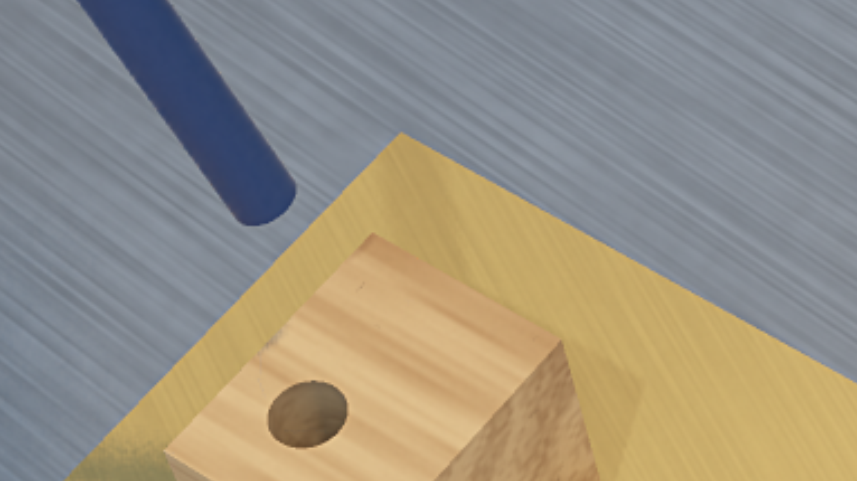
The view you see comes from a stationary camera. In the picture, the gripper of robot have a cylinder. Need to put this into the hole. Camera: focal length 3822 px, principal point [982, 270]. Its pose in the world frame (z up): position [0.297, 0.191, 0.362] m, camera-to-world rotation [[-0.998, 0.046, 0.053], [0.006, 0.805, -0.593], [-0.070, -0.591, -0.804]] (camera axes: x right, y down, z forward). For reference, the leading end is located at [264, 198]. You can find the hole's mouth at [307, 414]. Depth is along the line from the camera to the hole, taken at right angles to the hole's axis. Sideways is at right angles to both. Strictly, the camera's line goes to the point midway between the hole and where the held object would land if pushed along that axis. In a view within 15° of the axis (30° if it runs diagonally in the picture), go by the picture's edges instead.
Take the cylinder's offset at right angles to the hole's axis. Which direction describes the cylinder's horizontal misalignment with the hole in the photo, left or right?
Right
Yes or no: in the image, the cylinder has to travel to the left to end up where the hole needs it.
Yes
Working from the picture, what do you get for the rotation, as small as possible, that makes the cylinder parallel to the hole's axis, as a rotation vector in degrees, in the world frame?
[-3, -13, 0]
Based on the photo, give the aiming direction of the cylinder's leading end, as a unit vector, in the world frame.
[-0.23, 0.05, -0.97]
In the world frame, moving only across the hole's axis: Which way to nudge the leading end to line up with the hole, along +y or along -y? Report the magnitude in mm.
+y, 10 mm
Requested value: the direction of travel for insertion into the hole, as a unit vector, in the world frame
[0.00, 0.00, -1.00]
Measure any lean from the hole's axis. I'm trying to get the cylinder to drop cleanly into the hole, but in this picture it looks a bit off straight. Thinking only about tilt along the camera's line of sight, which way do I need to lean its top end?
Toward the camera
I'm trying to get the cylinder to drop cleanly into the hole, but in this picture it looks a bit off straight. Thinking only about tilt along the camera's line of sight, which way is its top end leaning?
Away from the camera
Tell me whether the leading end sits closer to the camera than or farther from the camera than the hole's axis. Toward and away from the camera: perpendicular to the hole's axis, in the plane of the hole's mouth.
farther
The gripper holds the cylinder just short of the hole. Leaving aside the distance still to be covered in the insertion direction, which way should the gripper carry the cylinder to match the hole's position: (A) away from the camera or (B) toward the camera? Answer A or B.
B
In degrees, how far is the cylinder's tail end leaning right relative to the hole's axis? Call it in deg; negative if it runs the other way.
-11.5
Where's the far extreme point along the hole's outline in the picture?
[296, 383]
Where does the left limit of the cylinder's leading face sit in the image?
[233, 215]
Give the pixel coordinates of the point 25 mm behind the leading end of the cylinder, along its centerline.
[142, 27]
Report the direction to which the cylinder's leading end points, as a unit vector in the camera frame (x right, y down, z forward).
[0.30, 0.60, 0.74]
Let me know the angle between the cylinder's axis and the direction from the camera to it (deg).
48.6°
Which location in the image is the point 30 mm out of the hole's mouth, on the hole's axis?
[238, 230]
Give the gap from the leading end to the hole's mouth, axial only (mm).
22 mm
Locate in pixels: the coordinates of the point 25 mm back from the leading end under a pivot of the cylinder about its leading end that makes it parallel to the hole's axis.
[202, 29]
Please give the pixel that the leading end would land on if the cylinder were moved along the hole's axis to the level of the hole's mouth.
[312, 330]
